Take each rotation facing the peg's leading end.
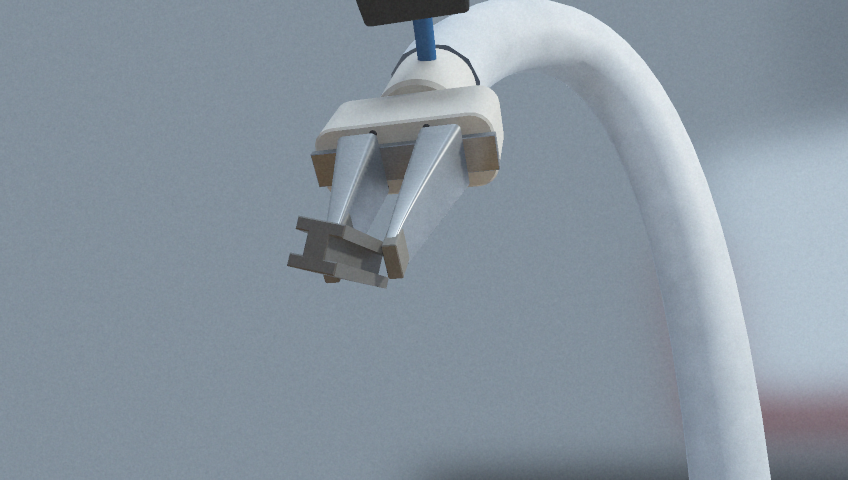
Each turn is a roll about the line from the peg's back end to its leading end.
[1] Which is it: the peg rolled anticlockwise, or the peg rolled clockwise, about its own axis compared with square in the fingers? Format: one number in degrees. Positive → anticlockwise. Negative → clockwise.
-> -15.1
